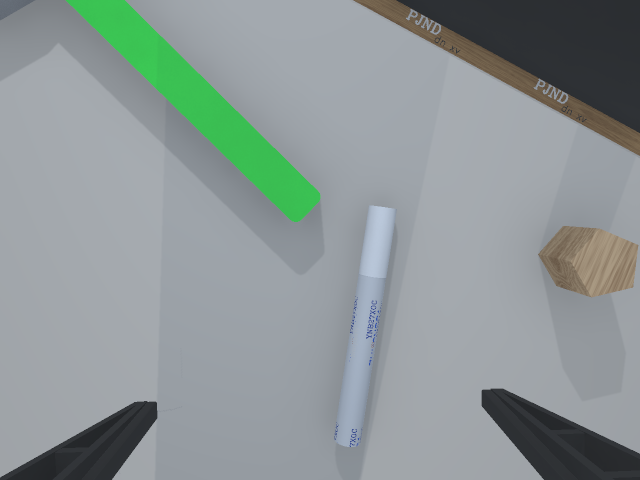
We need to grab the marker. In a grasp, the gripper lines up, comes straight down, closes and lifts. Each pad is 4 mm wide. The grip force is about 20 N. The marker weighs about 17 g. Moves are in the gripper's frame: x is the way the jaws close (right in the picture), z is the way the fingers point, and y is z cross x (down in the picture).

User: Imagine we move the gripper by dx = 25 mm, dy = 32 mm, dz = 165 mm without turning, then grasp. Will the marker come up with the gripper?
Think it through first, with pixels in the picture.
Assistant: Open fingertips: [291, 346] and [429, 341]
Their height above the table: 6 mm
Way in: clear.
The fingers overlap it by 11 mm from their tips.
Width at the pads: 16 mm
Once gripped, the pads press on it about 10° from head-on.
Weight: about 17 g
Center of mass: [364, 325], 12 mm horizontally from the middle of where it's gripped
The pads can hold that.
Answer: Yes.
